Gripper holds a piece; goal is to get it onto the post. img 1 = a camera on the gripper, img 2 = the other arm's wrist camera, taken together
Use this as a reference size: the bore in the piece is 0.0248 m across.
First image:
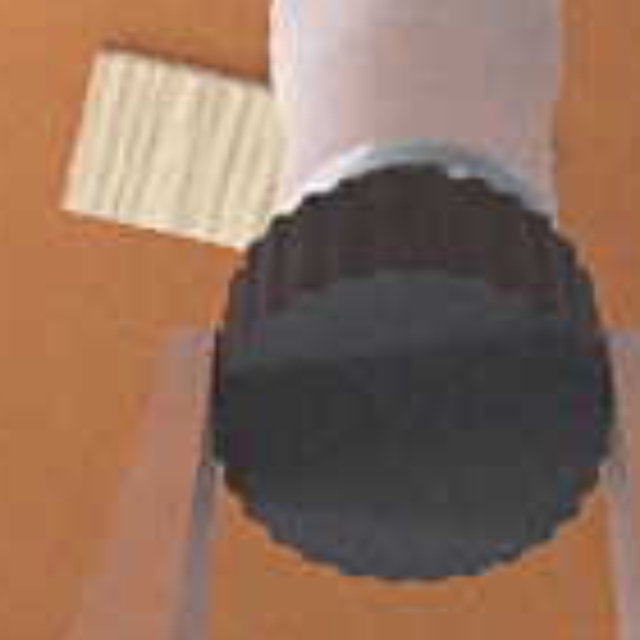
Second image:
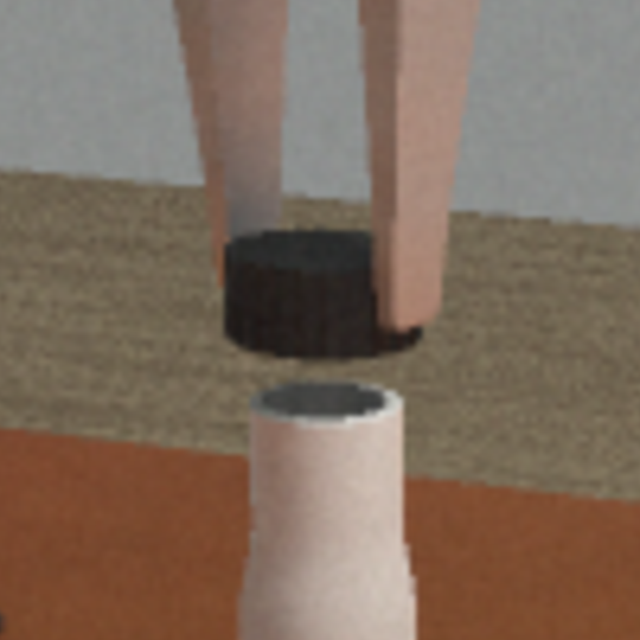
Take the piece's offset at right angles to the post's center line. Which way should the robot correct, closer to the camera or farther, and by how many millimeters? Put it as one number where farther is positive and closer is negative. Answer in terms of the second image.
+0.8 mm
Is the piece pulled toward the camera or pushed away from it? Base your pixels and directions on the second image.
pulled
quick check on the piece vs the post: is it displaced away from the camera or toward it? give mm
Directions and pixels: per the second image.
toward the camera, 0.8 mm
